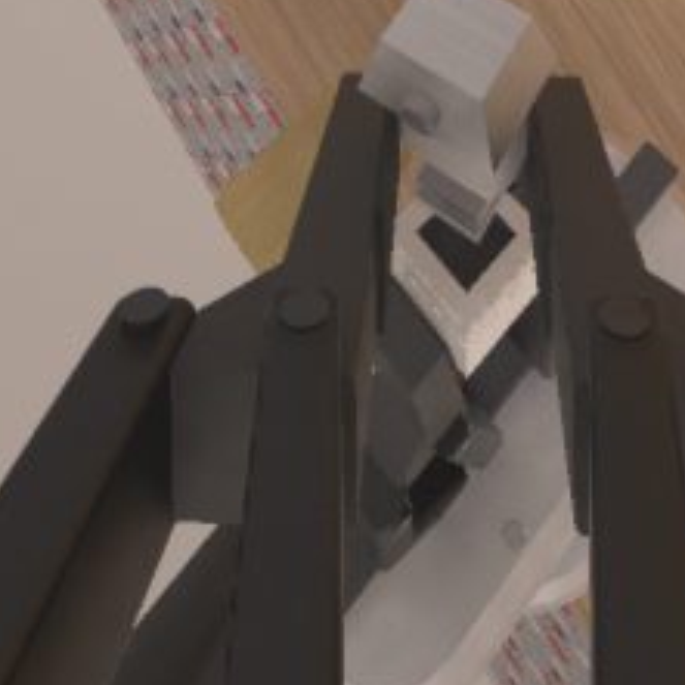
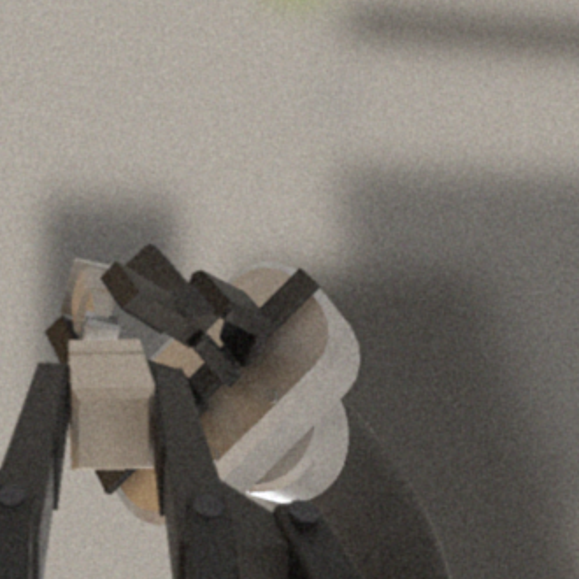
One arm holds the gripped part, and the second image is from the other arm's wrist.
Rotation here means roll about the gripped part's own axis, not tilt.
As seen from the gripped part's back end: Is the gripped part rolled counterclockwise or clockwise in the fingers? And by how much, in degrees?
clockwise, 32 deg

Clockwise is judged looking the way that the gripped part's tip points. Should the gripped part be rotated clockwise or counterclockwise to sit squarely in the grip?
counterclockwise

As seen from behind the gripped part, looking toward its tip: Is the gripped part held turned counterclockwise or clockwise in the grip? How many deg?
clockwise, 32 deg

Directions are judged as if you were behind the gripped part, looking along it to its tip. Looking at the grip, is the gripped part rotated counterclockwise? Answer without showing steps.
no
